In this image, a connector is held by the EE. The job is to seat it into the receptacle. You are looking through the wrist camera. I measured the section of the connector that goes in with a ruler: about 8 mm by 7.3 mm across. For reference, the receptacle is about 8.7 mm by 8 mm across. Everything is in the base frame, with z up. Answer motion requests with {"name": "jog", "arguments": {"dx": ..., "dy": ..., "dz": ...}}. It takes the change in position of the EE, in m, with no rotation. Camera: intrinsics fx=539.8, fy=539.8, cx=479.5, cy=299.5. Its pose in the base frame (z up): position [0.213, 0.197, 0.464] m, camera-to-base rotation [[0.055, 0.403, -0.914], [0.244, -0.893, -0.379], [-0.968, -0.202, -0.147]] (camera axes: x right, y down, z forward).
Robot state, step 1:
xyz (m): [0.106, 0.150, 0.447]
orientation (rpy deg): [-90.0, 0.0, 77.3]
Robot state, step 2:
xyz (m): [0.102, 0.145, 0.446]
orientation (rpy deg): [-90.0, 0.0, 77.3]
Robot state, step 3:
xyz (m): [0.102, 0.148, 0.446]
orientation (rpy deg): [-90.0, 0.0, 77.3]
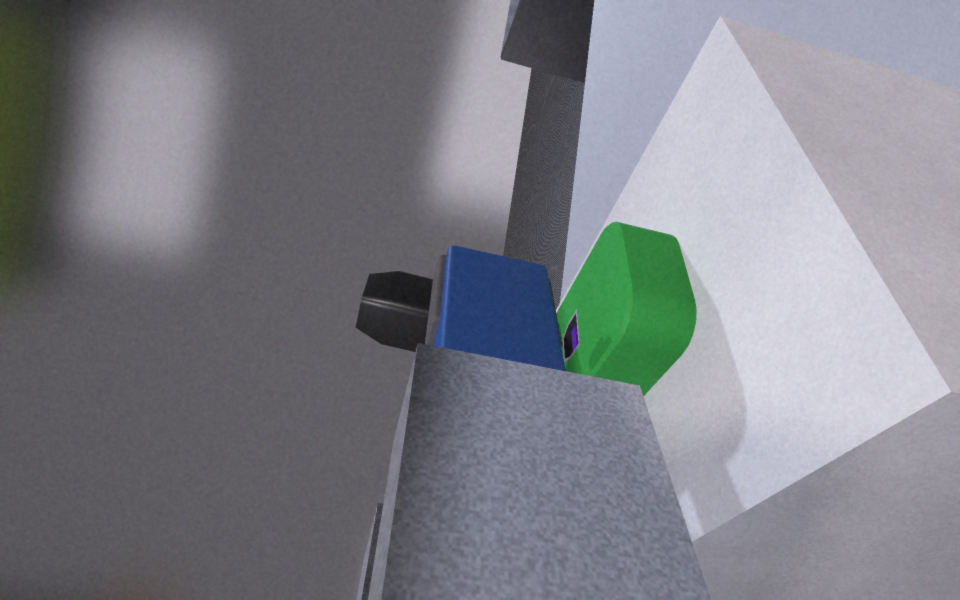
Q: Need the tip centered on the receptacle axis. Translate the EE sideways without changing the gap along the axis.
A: {"name": "jog", "arguments": {"dx": -0.001, "dy": 0.002, "dz": 0.000}}
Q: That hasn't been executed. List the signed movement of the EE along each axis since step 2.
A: [0.000, 0.003, 0.000]
